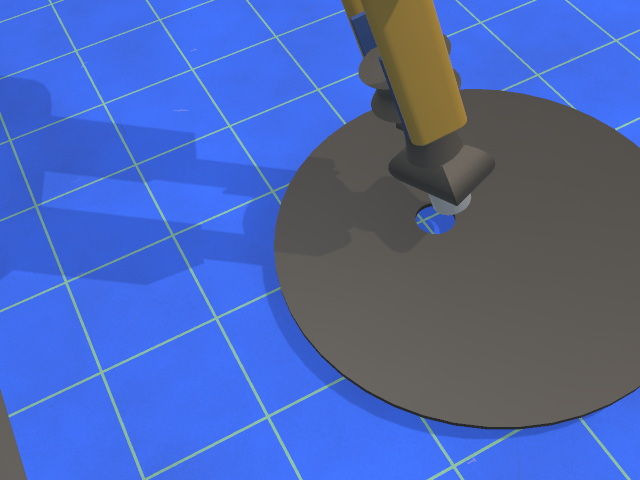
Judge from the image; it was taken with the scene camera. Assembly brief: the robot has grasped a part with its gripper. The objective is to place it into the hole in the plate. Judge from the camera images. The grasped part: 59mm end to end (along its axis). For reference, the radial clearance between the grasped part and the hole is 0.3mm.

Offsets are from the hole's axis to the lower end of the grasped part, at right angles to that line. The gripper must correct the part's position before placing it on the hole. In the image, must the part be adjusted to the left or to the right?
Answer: To the left

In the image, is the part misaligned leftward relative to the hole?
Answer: No

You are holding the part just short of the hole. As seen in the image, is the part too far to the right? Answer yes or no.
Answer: Yes

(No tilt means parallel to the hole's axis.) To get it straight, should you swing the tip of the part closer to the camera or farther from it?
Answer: farther

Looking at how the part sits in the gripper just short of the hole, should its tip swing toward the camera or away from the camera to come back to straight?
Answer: Its tip should swing 5° away from the camera.

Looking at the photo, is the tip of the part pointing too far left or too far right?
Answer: It's pointing too far right.

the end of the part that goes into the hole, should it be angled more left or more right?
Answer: left

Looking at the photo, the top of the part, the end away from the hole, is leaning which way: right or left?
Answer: left
